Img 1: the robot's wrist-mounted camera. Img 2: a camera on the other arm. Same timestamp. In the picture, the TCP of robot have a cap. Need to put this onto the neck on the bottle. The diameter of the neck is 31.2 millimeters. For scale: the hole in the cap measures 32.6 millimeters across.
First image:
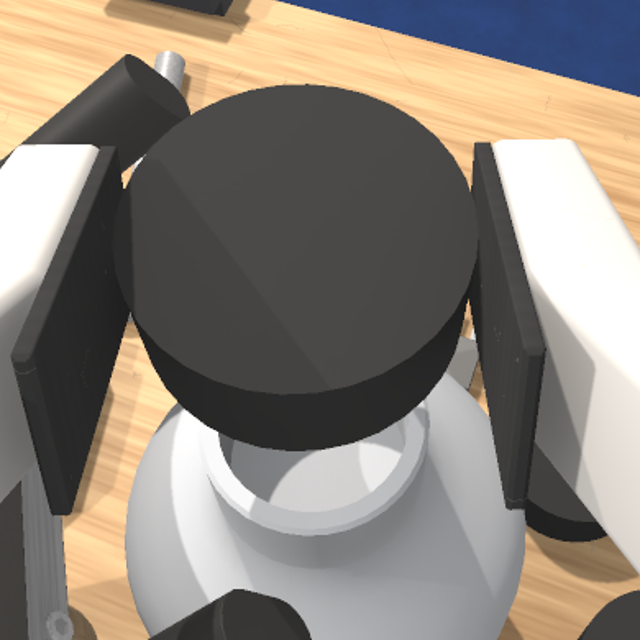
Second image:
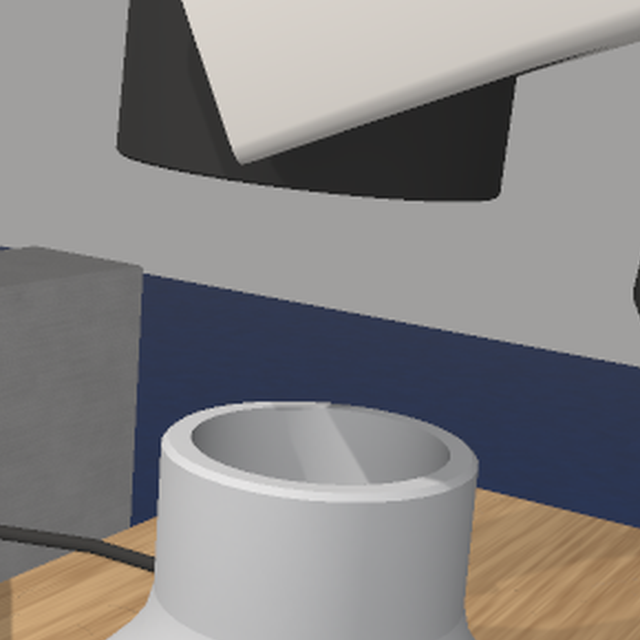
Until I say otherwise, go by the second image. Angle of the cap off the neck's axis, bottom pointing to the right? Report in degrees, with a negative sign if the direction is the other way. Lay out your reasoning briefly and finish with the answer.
Bottom at (309, 172)
10 mm back along its center line: (321, 66)
If it were straight, that would be at (316, 65)
The difference has a component of 4.5 px to the right
At about 10.68 px/mm, that's 4.5 / 10.68 = 0.4 mm
Its upper end leans asin(0.4 / 10) = 2° that way, so its bottom points to the left
Answer: -2
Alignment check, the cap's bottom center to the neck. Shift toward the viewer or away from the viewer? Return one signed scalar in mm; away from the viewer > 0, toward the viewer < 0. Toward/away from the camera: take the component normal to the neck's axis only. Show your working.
The second image: bottom at (309, 172), neck at (320, 442)
The first image: bottom at (303, 297), neck at (313, 418)
Let g be the gap along the axis, d the offset away from the second image's camera, and s the offset to the right in the second image
s ≈ -3.1 mm
In the second image it looks 25.4 mm out along the axis: 0.96 g + 0.29 d = 25.4
In the first image it looks 0.5 mm across the axis (right is positive): 1.0 d + 0.02 s = 0.5
Solving: g = 26.3 mm, d = 0.6 mm
Answer: -0.6
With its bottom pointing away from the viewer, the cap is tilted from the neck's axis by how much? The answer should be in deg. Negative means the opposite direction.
0
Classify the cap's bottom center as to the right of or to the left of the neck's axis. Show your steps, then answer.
Bottom at (309, 172), neck at (320, 442)
Gap along the axis ≈ 26.4 mm
Pushed straight on, it lands at (289, 438)
Its miss has a component of 31.5 px to the left
Scale that way ≈ 10.14 px/mm
Offset = 31.5 / 10.14 = 3.1 mm
Answer: Left
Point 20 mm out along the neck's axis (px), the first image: (304, 348)
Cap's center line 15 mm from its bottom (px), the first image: (296, 226)
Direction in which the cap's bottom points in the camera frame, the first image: [0.00, 0.52, 0.86]
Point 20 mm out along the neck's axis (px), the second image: (336, 241)
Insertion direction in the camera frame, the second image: [-0.08, 0.98, 0.19]
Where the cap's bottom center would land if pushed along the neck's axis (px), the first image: (314, 396)
